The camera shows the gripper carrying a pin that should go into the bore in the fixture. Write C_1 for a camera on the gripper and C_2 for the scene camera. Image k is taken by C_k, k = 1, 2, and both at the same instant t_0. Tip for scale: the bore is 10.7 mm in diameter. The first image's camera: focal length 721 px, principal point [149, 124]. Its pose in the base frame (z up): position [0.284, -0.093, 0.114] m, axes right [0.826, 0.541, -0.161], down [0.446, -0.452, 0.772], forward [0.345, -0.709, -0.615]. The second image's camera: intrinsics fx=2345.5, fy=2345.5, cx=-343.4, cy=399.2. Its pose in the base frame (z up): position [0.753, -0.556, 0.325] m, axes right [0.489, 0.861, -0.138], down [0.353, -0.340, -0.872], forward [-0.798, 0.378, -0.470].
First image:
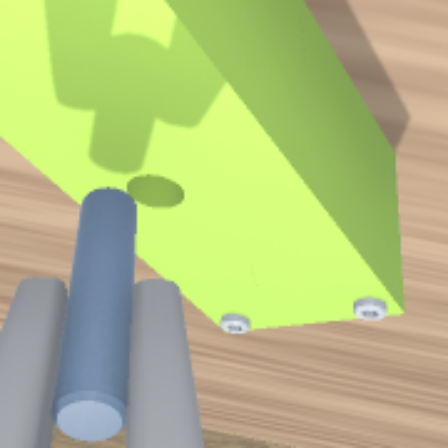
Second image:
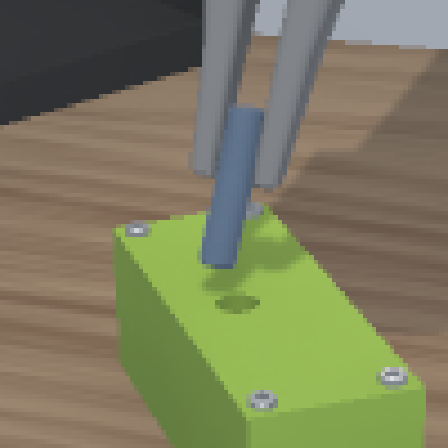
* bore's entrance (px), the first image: [155, 191]
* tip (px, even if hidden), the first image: [109, 206]
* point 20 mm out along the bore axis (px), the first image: [136, 292]
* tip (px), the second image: [216, 265]
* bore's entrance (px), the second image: [237, 303]
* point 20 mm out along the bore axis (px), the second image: [235, 232]
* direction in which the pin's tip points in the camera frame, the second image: [-0.14, 0.96, 0.26]
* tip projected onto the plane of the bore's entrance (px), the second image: [216, 292]
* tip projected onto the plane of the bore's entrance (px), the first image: [117, 170]
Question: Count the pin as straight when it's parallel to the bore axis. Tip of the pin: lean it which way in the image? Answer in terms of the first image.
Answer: Right
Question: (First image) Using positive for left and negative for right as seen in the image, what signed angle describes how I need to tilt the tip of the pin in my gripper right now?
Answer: -6°
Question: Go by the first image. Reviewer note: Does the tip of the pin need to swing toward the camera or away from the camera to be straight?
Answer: The tip needs to swing 20° toward the camera.
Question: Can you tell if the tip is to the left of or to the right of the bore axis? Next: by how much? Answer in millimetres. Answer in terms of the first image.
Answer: 7.4 mm left
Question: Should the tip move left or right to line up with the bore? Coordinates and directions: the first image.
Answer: right
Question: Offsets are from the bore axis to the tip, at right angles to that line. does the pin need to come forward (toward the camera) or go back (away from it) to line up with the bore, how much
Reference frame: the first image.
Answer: back, 4.3 mm
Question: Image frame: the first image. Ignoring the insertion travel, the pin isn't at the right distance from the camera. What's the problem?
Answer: It's too close to the camera.
